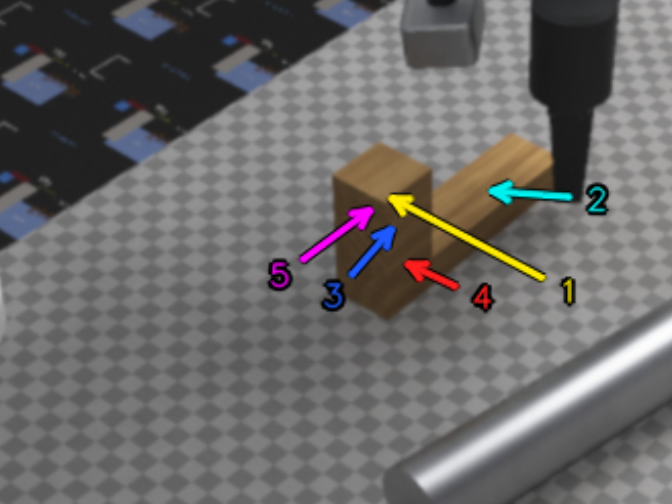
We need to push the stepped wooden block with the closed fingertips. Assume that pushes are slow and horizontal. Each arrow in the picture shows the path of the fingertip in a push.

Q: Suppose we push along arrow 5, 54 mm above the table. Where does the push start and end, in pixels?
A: From (303, 259) to (369, 210)

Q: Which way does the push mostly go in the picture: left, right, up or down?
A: right

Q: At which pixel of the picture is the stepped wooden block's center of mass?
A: (423, 220)

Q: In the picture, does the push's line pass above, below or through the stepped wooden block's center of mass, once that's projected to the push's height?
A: Through it

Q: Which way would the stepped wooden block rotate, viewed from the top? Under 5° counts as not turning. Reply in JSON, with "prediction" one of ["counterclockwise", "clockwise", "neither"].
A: {"prediction": "neither"}
